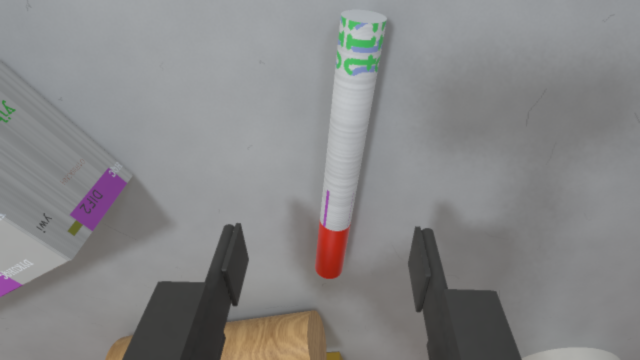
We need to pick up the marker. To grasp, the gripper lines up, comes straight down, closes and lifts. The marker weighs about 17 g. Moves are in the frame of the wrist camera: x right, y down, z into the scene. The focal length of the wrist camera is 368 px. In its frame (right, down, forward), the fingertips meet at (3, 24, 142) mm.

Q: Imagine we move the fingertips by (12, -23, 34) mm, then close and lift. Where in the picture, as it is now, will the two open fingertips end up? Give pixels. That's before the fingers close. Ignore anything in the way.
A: (284, 181) and (418, 183)

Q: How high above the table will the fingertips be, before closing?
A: 7 mm

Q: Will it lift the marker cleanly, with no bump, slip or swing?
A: Yes.

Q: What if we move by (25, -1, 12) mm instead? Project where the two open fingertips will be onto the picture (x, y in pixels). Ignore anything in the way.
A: (311, 234) and (465, 237)

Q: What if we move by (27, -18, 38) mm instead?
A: (314, 191) and (446, 193)

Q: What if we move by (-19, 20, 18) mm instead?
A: (211, 279) and (357, 283)

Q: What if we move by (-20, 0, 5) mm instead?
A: (199, 239) and (358, 243)

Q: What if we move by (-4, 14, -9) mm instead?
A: (229, 282) and (406, 287)

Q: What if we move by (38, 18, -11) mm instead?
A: (344, 296) and (526, 302)

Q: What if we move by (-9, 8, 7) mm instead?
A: (226, 257) and (384, 261)

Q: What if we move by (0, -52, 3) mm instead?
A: (246, 109) and (409, 109)
